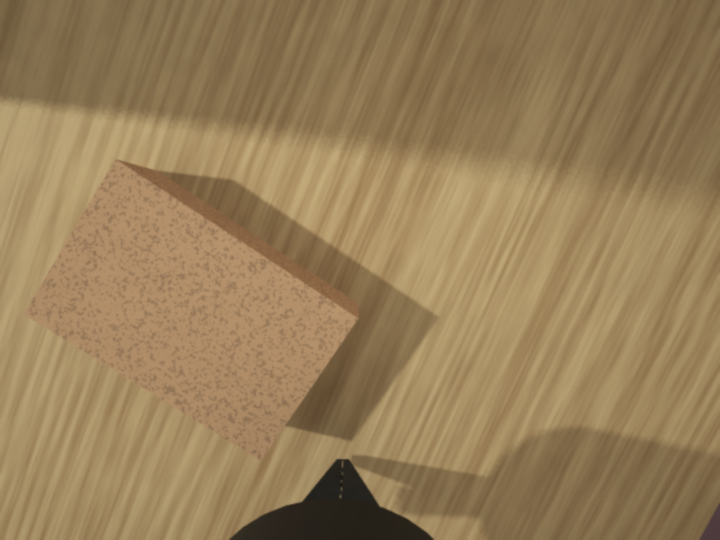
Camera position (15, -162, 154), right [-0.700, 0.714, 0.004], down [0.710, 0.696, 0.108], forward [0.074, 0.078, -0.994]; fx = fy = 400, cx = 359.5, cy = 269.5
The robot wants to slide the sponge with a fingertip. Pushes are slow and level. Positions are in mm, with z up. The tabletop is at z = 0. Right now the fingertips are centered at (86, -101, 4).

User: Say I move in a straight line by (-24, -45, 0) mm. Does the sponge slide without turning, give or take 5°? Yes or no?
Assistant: No

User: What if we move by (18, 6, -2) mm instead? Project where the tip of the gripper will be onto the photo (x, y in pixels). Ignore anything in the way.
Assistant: (322, 500)

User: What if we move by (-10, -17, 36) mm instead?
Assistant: (319, 473)

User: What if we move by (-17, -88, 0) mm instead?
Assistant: (207, 278)

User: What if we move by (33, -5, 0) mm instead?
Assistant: (276, 510)
